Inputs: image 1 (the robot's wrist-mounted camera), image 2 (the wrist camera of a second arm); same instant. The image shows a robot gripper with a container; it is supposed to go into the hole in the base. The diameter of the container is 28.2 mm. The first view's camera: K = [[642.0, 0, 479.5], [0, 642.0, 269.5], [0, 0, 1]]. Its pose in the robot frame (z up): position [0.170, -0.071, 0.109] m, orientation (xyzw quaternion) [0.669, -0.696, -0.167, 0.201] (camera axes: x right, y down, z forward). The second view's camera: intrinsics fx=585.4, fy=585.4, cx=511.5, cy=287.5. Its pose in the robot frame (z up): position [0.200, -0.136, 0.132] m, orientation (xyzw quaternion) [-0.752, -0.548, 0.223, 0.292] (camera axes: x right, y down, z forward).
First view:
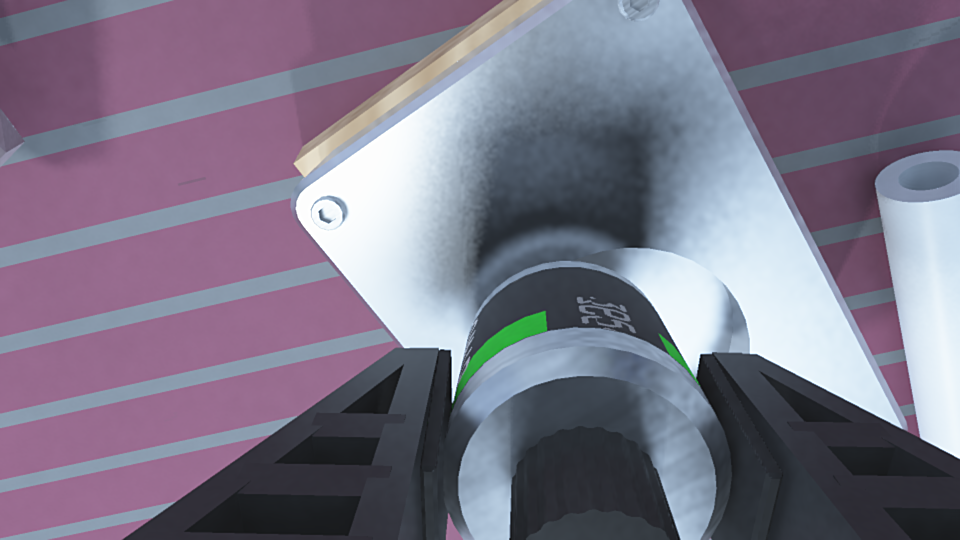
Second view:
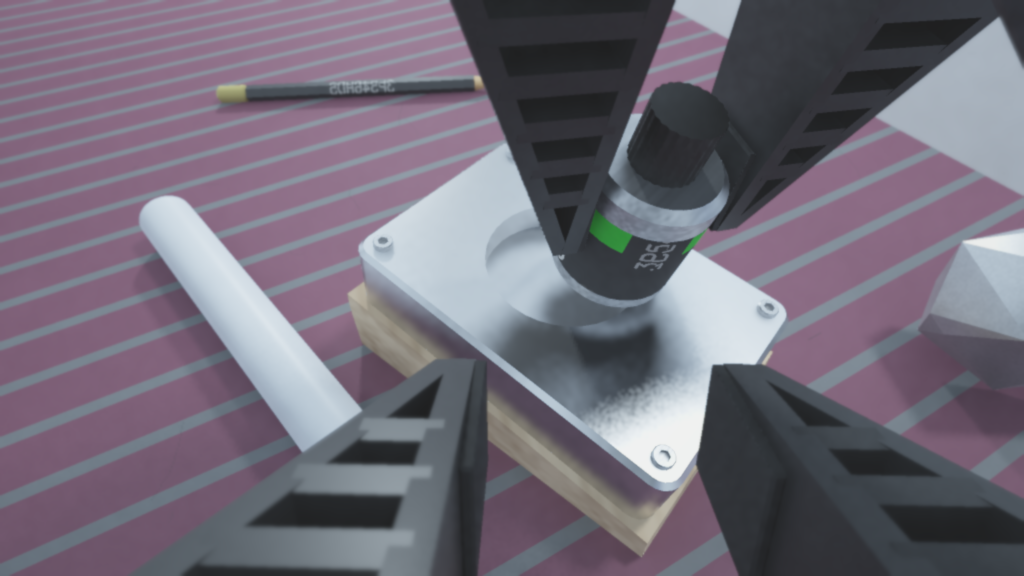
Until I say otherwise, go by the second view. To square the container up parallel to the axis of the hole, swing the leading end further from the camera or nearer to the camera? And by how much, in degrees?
nearer, 5°

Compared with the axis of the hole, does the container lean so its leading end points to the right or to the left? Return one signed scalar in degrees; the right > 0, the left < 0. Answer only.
-6
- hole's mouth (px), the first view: (623, 363)
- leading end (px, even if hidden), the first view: (564, 351)
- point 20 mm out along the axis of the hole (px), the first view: (652, 450)
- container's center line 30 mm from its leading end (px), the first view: (582, 472)
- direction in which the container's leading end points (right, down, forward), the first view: [0.07, -0.28, 0.96]
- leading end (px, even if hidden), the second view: (607, 259)
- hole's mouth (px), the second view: (563, 261)
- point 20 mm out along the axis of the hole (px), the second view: (579, 200)
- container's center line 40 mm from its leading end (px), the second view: (677, 132)
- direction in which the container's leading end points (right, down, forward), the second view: [-0.17, 0.52, 0.84]
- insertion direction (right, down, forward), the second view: [-0.10, 0.61, 0.79]
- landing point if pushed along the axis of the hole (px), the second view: (605, 267)
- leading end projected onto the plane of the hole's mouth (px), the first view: (562, 340)
